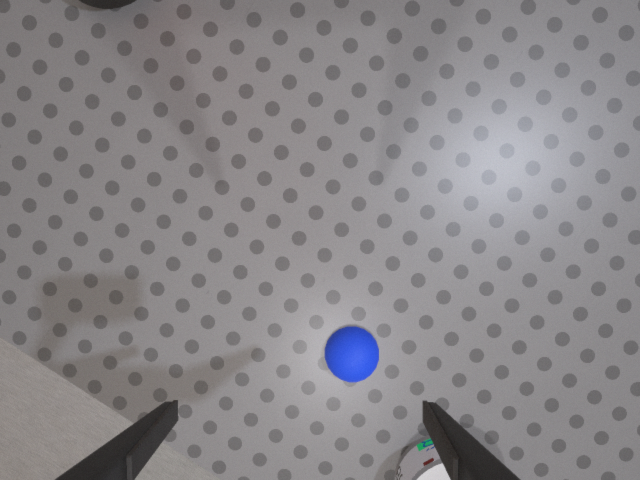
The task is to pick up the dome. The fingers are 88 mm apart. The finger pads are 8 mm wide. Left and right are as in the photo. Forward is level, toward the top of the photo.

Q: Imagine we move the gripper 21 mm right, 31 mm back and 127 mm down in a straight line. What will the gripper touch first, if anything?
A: Nothing
